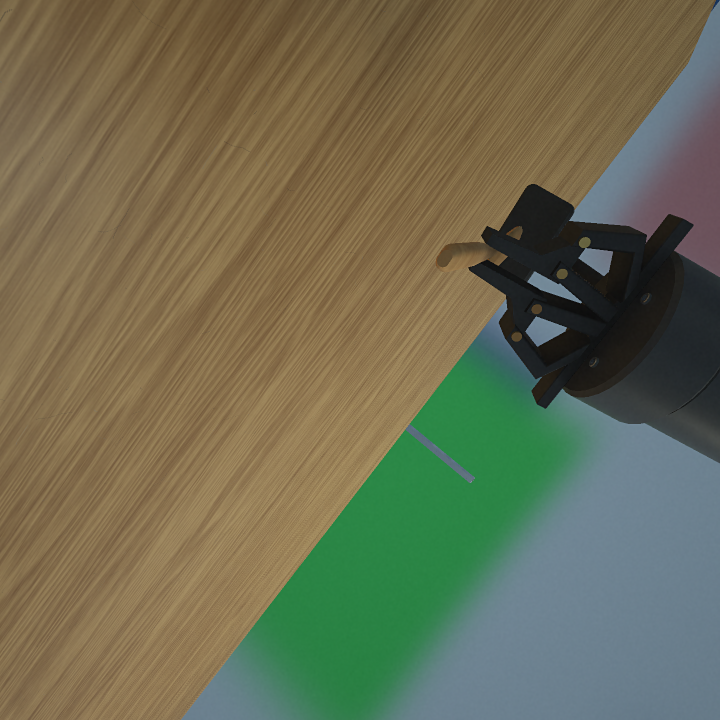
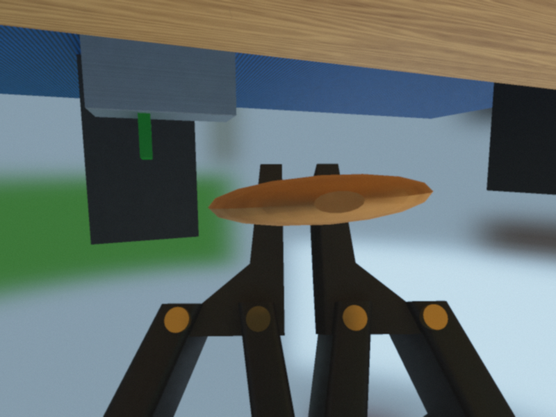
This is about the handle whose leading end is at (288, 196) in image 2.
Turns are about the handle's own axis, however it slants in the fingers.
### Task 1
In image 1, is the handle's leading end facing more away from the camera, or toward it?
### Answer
toward
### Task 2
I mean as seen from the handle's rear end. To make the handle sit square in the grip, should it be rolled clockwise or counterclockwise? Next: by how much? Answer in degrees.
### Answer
clockwise, 4°
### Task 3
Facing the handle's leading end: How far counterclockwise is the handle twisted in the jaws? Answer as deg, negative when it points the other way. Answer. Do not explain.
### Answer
-4
